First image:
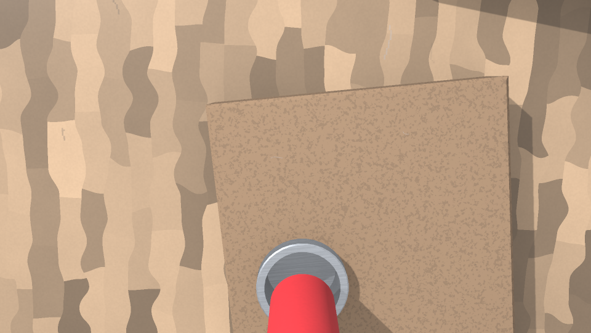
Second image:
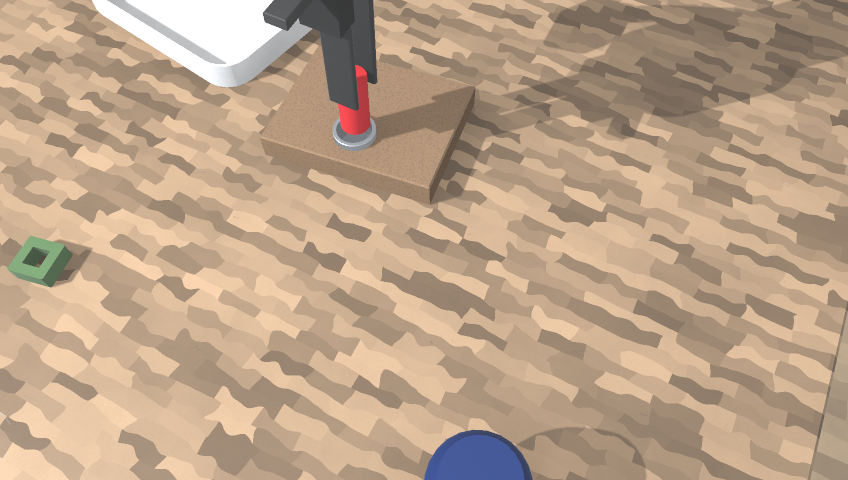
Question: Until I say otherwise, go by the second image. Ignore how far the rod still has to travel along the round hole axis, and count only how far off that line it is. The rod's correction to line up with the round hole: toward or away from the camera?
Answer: Away
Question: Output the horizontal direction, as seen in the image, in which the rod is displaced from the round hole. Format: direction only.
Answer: right
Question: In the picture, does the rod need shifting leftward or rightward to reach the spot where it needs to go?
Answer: It needs shifting leftward.
